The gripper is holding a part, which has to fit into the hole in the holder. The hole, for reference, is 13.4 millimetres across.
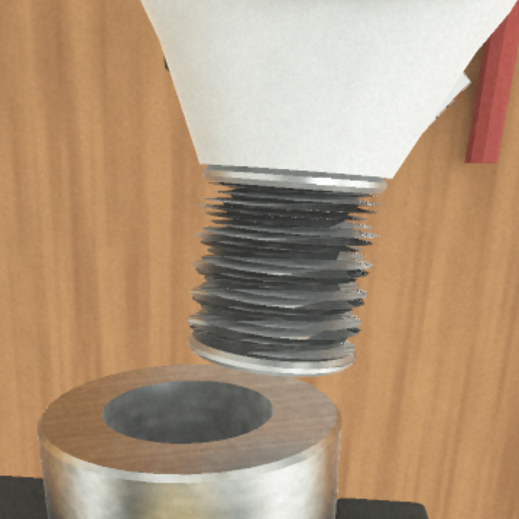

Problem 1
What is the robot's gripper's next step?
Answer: Tilt the part's rear end 7° to the left and 2° nearer to the camera, pivoting on its leading end. Shift the part 6.0 mm to the left and 3.3 mm further from the camera. Then guide it straight in.
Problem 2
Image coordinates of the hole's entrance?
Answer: [186, 408]
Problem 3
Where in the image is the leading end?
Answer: [268, 353]
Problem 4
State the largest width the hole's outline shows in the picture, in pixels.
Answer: 171
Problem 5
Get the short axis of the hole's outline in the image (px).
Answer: 63
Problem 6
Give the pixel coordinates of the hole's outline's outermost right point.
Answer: [272, 407]
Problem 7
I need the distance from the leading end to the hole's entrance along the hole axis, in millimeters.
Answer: 5.4
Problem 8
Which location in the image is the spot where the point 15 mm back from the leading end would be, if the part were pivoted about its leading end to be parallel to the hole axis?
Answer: [272, 118]
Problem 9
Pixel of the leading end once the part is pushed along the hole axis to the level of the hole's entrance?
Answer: [266, 424]
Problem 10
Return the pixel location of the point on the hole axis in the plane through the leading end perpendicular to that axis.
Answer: [184, 342]
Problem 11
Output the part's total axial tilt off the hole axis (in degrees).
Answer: 7
